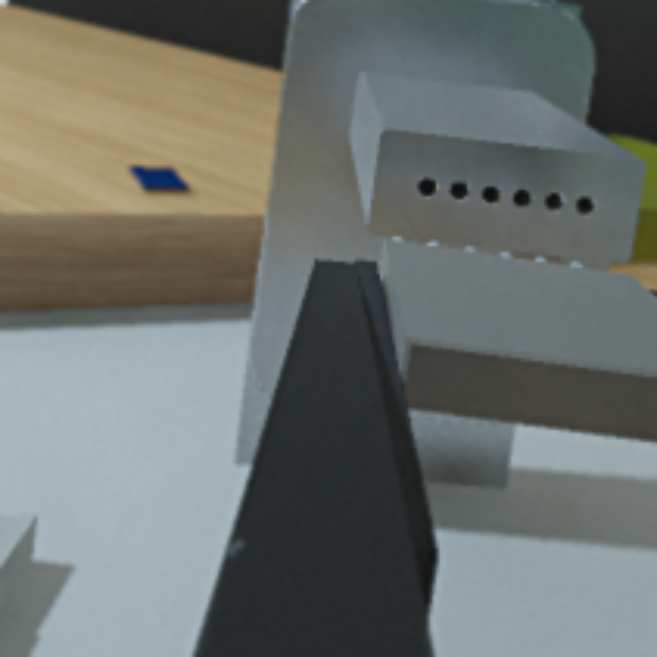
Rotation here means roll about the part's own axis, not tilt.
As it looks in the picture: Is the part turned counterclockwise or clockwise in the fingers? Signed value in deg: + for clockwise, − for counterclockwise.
2
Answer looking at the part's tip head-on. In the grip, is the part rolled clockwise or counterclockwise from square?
Counterclockwise
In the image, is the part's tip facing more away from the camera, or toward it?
Away
